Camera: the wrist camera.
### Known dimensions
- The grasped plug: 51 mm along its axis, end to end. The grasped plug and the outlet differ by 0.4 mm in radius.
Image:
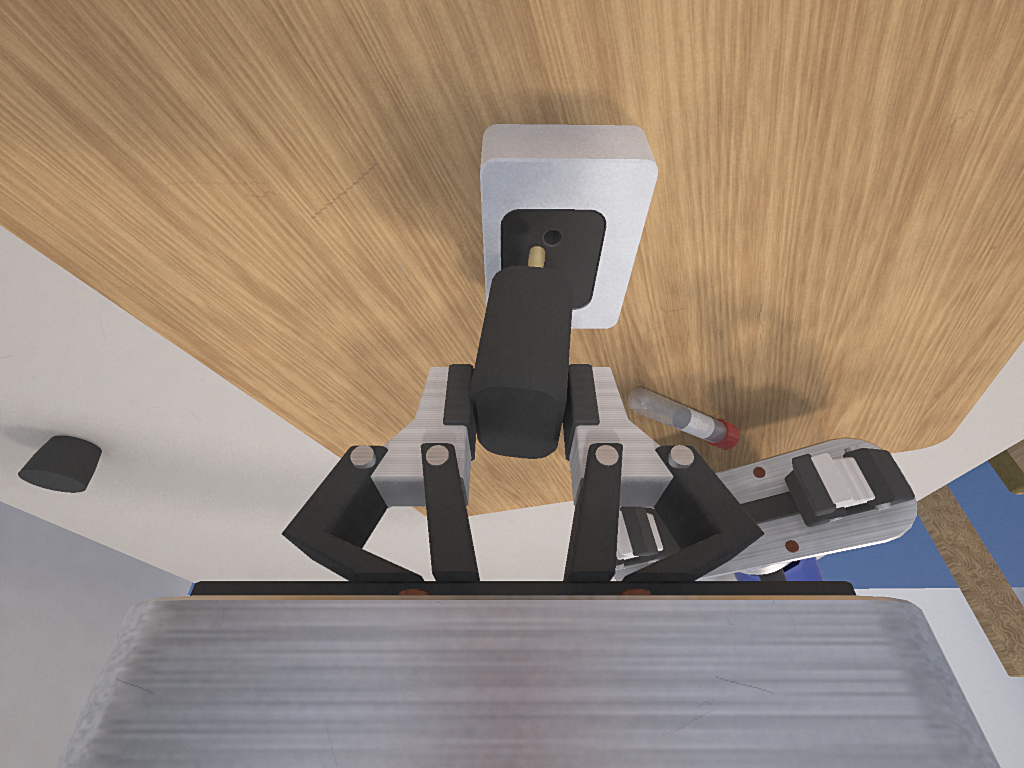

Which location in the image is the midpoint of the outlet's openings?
(549, 264)
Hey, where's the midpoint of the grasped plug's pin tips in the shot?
(536, 276)
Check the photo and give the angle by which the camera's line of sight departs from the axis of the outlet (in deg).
38°
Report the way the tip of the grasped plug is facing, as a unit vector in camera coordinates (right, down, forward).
[0.12, -0.84, 0.53]
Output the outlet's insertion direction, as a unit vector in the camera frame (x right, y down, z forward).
[0.00, -0.80, 0.60]
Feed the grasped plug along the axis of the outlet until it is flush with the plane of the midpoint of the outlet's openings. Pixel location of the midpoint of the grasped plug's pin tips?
(535, 263)
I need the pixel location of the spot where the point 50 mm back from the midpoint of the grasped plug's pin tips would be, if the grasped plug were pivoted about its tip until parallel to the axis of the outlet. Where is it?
(543, 416)
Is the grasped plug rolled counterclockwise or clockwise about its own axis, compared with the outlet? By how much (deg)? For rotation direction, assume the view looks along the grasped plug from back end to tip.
Counterclockwise, 1°
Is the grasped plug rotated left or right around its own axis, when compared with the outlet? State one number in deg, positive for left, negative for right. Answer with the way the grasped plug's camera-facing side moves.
+1
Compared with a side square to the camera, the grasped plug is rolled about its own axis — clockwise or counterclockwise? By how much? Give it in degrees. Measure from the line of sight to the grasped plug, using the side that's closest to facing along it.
Counterclockwise, 3°
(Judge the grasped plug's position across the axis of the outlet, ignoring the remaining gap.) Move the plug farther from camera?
Yes
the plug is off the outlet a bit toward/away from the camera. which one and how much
toward, 1.1 mm
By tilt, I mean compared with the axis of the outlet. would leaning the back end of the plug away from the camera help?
no
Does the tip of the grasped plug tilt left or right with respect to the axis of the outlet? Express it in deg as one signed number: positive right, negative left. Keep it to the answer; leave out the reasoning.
+7
